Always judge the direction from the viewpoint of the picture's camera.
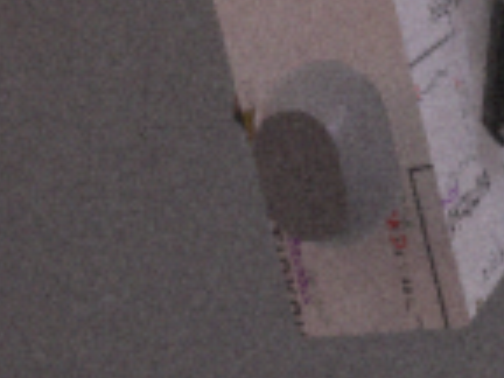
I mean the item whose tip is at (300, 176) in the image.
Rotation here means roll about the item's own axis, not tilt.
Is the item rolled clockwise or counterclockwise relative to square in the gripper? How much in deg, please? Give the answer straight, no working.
Counterclockwise, 11 degrees
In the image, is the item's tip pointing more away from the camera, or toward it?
Toward
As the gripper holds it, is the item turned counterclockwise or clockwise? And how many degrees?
Counterclockwise, 11 degrees
